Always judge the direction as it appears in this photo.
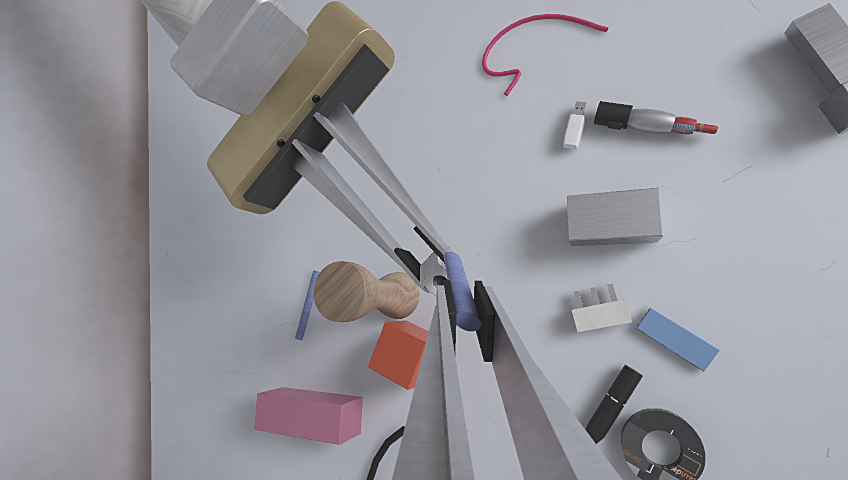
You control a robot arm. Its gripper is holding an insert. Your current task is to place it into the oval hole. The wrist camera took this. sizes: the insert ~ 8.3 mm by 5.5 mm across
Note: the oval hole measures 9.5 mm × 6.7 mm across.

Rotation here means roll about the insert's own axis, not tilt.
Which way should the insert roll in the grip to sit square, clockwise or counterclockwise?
Counterclockwise
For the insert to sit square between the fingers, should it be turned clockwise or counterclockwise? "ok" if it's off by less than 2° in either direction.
Counterclockwise
